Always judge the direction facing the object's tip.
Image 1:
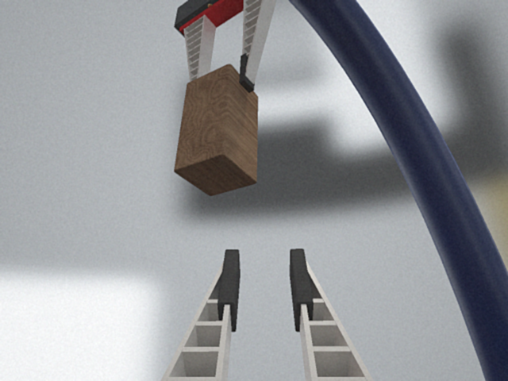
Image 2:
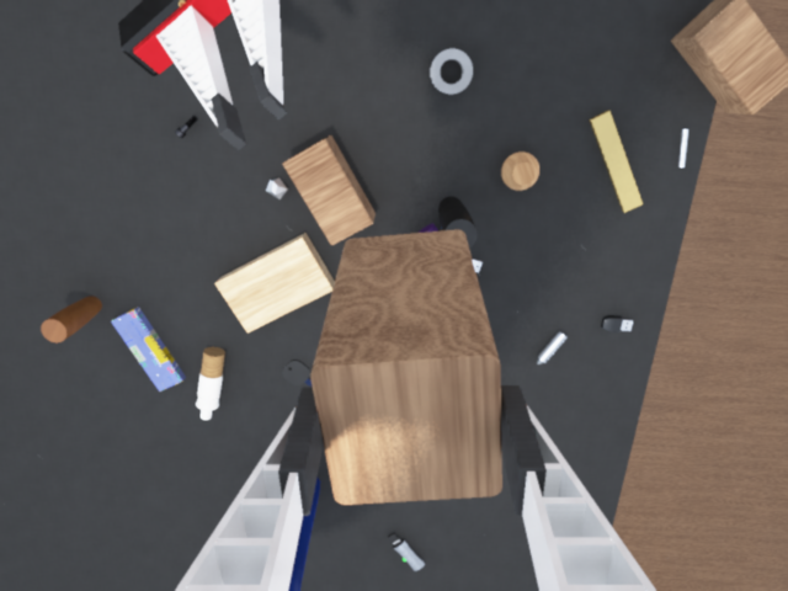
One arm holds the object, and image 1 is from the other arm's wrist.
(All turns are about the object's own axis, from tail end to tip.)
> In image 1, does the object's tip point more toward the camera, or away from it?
Toward

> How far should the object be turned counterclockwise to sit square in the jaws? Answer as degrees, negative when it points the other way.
4

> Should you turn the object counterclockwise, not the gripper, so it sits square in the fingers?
Yes
